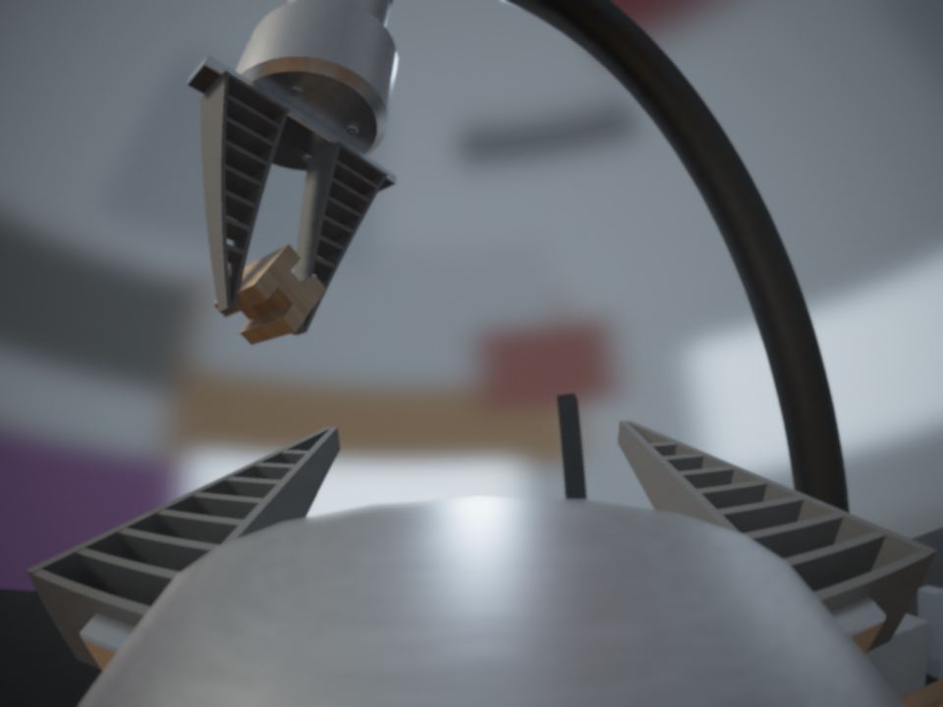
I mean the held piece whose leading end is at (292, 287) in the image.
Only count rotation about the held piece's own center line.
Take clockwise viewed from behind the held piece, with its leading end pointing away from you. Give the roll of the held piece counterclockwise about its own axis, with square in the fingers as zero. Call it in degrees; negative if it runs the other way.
30.1
